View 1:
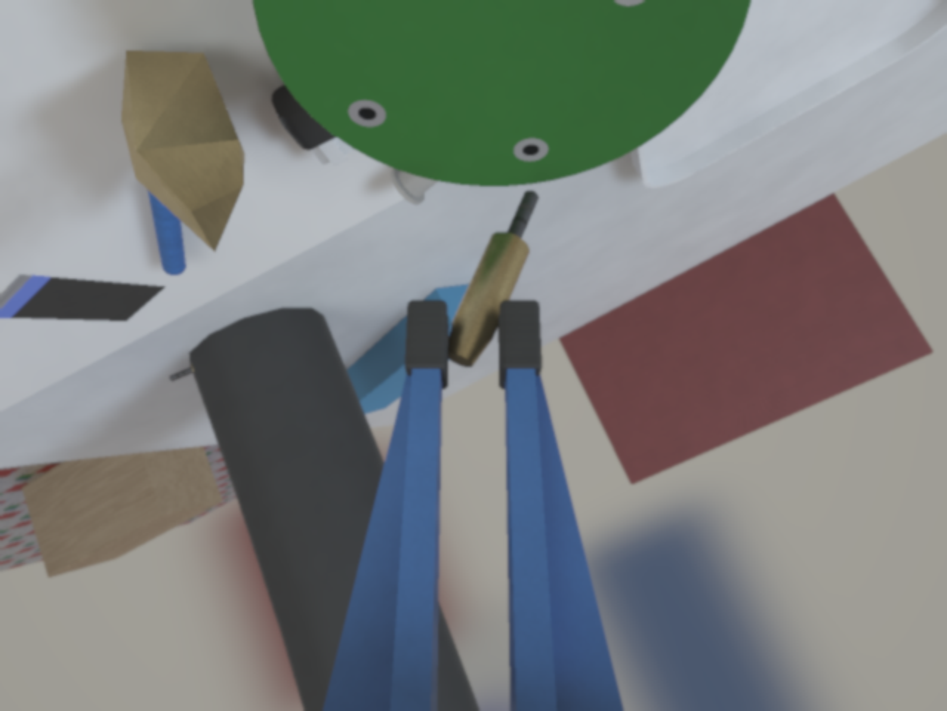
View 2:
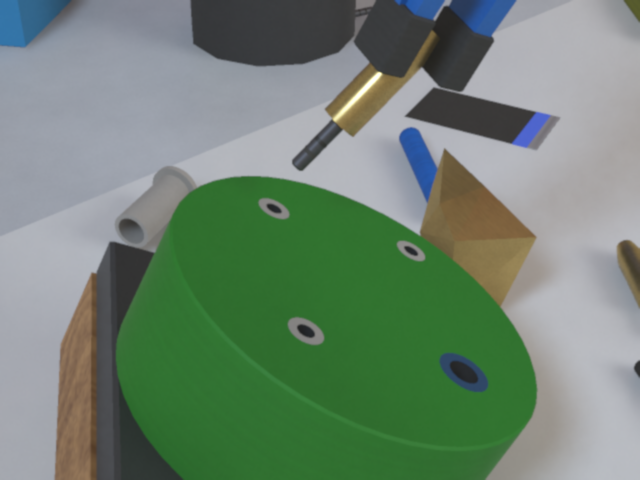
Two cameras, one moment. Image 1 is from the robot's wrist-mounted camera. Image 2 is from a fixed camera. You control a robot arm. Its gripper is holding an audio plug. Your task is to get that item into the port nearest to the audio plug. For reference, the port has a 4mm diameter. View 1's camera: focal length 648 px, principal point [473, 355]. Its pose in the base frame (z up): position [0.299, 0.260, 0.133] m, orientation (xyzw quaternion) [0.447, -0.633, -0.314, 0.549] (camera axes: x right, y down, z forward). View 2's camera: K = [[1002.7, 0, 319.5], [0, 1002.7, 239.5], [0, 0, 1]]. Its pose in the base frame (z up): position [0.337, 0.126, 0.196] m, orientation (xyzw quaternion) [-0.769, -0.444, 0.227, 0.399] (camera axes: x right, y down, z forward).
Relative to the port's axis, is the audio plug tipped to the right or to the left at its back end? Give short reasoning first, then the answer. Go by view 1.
Tip at [532, 193]
30 mm back along its center line: [482, 307]
If it were straight, that would be at [537, 317]
The difference has a component of 54.1 px to the left
At about 4.87 px/mm, that's 54.1 / 4.87 = 11.1 mm
Its back end leans asin(11.1 / 30) = 22° that way, so its tip points to the right
Answer: left
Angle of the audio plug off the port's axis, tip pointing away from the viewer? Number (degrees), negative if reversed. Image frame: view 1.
3
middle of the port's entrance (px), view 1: [530, 149]
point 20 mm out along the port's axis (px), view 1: [533, 225]
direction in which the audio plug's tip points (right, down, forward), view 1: [0.37, -0.86, 0.34]
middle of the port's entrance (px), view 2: [273, 208]
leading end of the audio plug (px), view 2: [295, 167]
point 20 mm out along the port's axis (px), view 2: [311, 137]
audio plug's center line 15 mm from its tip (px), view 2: [342, 119]
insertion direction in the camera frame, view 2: [-0.43, 0.78, 0.46]
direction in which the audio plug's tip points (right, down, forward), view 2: [-0.70, 0.69, 0.19]
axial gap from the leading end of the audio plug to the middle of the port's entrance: 11.9 mm
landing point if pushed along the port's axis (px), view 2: [274, 208]
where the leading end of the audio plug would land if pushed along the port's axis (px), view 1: [530, 149]
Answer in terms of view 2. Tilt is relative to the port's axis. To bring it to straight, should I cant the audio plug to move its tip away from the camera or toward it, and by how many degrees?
Tip away from the camera, 14°
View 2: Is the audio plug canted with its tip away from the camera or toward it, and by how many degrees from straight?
Tip toward the camera, 14°
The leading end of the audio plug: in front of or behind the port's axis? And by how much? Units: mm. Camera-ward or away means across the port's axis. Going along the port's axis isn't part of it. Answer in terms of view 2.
0.0 mm
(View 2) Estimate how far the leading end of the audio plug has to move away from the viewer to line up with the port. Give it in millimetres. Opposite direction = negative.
0.0
